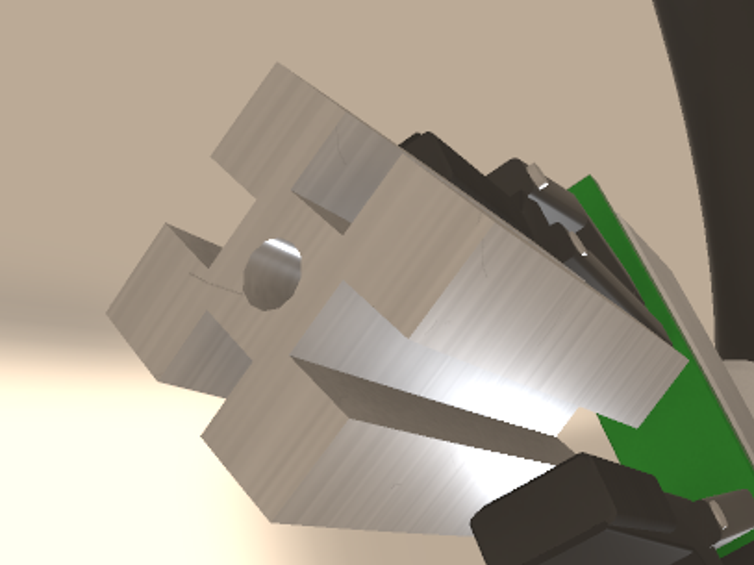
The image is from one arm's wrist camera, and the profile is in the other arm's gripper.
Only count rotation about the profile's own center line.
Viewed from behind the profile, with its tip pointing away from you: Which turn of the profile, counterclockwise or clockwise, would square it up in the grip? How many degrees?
23 deg counterclockwise

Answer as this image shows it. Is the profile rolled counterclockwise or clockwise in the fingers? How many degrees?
23 deg counterclockwise

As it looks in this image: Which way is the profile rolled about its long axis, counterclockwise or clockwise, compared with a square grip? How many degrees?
23 deg counterclockwise

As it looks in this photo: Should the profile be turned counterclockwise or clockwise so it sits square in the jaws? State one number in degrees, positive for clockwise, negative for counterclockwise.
23
